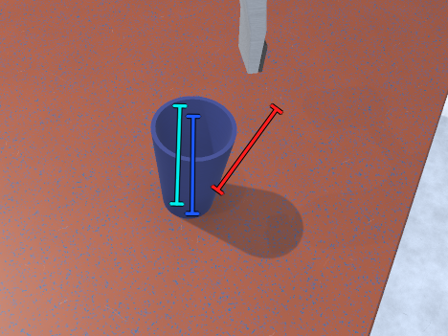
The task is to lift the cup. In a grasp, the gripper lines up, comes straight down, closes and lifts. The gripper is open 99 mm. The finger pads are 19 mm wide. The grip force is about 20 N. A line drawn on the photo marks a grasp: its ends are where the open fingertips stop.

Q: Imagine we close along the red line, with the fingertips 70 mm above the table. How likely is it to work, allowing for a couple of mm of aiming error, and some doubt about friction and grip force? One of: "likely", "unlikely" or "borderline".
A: unlikely
